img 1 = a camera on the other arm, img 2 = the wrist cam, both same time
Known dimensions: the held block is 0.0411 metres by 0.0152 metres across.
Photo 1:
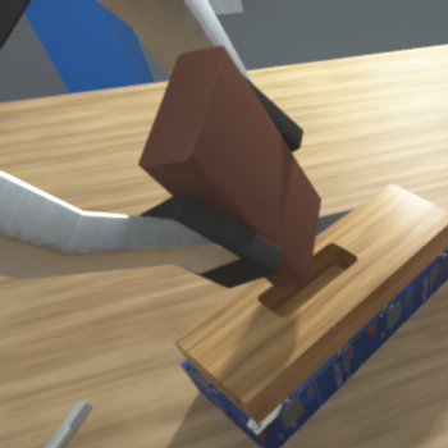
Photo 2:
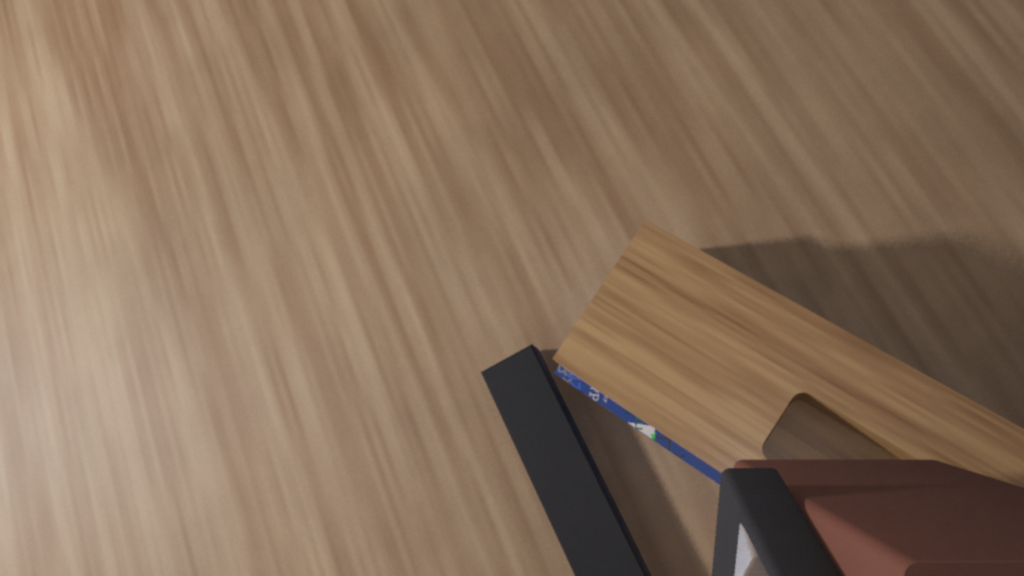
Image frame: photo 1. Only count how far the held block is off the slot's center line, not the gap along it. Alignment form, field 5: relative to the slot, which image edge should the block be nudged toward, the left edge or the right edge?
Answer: Right edge

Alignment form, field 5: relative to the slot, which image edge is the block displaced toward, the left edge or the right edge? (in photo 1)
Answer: Left edge

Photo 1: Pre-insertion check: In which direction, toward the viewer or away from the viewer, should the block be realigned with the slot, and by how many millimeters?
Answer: Toward the viewer, 9.2 mm

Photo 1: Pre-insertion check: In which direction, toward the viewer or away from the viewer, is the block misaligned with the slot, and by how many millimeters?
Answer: Away from the viewer, 9.2 mm

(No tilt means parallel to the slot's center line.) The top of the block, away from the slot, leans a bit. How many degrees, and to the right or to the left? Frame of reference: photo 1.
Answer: 18° to the left

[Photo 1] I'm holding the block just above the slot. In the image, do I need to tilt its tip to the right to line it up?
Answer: No

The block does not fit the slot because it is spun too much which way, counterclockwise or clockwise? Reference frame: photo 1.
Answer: counterclockwise

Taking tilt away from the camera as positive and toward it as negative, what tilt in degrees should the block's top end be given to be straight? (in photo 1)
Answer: +11°

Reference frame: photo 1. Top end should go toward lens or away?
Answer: away

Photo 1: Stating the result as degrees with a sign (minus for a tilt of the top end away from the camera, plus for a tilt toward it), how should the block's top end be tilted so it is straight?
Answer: -11°
